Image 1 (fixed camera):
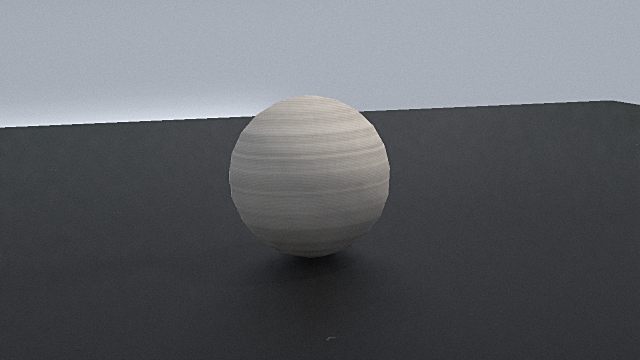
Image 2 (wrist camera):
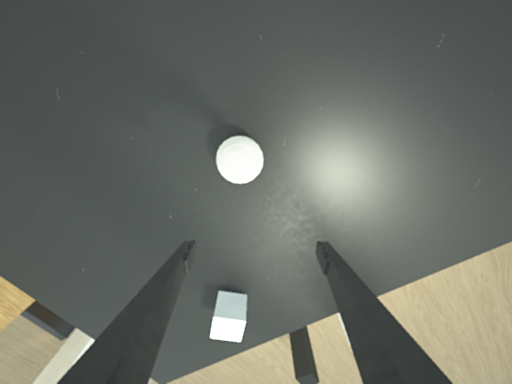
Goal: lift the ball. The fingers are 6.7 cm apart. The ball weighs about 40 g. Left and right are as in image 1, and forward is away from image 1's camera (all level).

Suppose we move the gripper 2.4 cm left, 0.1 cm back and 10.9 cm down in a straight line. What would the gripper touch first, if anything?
Nothing
